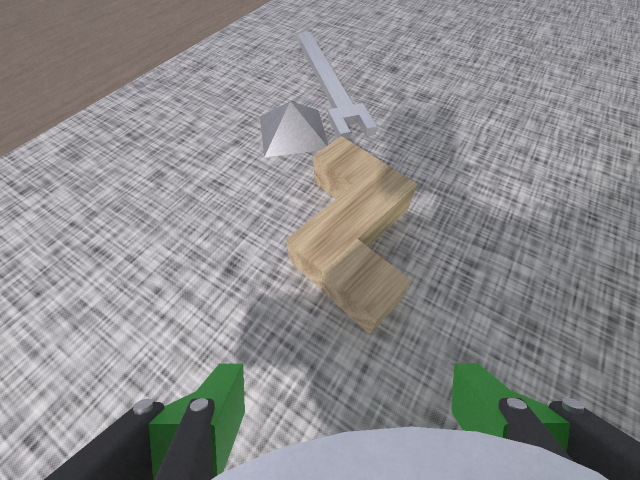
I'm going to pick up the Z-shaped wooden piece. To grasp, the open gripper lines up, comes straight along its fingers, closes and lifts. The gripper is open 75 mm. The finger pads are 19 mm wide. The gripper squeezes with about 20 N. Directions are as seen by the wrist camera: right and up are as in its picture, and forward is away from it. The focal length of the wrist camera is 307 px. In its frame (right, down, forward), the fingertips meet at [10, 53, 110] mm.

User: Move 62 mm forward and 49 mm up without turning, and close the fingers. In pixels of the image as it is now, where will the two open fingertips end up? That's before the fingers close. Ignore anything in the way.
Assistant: [271, 247] and [405, 246]

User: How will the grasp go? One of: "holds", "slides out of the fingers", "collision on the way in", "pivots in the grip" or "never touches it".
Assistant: holds
